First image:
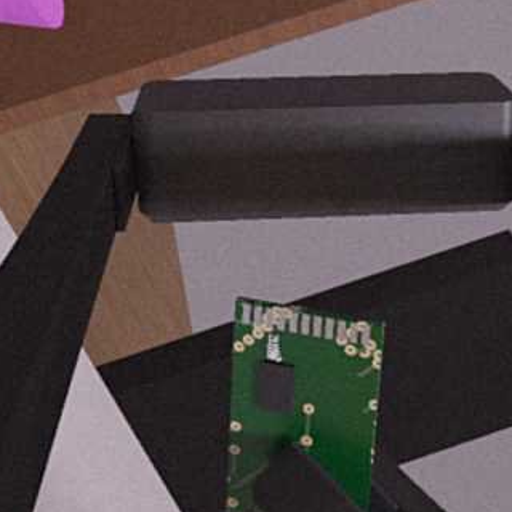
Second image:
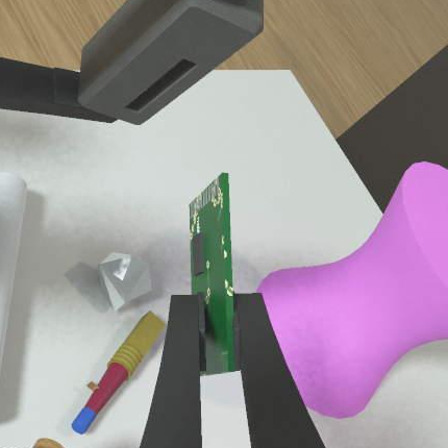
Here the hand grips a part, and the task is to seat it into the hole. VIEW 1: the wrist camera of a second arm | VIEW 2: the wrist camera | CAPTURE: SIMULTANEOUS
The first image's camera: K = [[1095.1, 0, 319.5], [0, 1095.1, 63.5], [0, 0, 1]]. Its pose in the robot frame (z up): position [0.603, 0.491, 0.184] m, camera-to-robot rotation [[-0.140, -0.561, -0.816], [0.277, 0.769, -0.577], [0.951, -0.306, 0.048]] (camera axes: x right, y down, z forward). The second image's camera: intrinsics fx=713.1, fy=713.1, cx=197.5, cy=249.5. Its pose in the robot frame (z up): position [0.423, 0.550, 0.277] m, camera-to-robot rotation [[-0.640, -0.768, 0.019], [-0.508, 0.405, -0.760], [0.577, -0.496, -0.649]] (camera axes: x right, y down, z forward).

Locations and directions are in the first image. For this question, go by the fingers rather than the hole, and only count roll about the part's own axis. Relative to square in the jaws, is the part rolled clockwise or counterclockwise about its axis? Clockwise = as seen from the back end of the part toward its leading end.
Clockwise

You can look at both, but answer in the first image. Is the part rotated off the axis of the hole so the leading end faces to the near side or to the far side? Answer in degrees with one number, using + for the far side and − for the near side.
-6

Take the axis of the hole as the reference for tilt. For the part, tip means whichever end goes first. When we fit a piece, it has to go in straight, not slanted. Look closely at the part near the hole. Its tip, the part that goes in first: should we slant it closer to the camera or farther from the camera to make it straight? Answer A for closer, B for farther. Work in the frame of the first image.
B

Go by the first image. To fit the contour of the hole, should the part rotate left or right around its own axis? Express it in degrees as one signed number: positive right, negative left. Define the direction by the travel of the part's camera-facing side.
+17

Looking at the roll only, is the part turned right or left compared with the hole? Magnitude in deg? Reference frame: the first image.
Left, 17 degrees

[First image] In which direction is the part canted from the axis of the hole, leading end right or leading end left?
Right

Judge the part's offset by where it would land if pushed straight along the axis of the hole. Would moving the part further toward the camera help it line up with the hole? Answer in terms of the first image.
Yes

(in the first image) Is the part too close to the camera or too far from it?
Too far

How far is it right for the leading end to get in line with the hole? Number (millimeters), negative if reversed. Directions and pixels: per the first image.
-3

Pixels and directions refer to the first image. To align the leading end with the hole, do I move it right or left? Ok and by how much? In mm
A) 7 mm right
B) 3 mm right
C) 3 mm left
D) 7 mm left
C
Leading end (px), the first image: [309, 310]
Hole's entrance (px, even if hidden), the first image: [286, 193]
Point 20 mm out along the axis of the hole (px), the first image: [288, 320]
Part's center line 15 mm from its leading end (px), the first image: [304, 390]
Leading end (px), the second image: [207, 189]
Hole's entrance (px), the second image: [159, 88]
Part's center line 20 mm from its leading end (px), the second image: [210, 274]
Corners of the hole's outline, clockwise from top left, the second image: [125, 108], [183, 59], [197, 65], [137, 112]
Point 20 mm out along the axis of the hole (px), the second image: [155, 165]
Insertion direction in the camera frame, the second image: [0.03, -0.95, 0.32]
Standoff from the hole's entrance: 24 mm
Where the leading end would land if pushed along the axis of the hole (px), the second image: [209, 97]
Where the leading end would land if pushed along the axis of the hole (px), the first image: [307, 168]

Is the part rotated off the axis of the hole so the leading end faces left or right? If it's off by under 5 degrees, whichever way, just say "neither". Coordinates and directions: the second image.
neither

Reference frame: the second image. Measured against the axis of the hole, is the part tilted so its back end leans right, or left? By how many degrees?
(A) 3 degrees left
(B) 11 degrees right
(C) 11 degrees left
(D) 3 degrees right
D

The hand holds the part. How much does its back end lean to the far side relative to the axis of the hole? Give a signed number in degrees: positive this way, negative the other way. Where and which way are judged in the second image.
+6

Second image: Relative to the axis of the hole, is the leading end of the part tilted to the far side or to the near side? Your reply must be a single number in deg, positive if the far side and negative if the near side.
-6
